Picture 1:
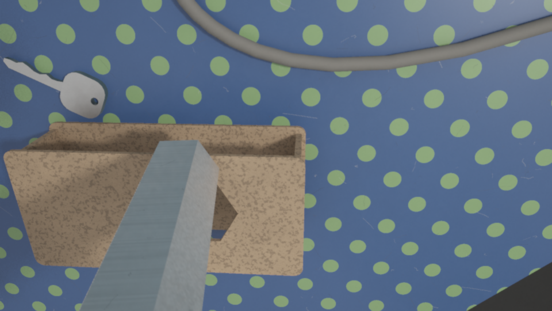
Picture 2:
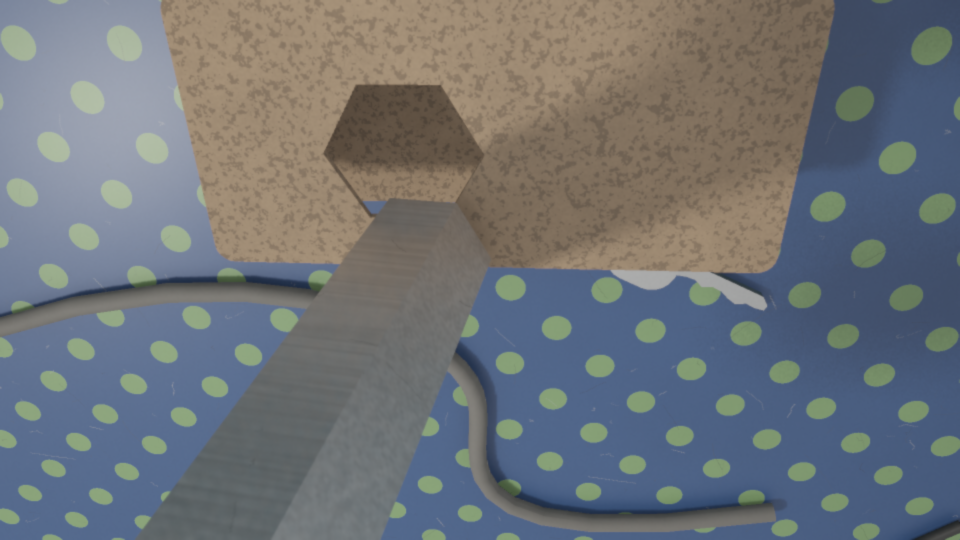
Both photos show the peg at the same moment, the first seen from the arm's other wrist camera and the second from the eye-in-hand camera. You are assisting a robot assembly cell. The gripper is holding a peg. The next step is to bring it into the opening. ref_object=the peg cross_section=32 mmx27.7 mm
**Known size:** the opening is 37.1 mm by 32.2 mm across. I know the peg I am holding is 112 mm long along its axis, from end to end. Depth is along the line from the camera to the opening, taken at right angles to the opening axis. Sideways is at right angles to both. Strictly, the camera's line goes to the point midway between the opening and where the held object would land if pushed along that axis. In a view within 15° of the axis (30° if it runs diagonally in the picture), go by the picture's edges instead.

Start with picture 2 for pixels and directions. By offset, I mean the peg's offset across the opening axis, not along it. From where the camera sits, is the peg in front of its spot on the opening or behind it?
behind

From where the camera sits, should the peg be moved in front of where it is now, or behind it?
in front

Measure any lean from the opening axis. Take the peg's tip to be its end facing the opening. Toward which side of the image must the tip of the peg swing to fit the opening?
Left

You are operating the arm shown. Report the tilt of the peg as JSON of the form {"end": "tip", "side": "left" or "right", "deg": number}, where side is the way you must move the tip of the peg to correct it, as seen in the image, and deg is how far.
{"end": "tip", "side": "left", "deg": 8}

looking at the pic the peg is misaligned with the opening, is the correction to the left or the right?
to the left

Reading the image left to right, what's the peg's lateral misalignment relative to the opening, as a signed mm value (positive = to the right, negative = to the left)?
+12.3 mm
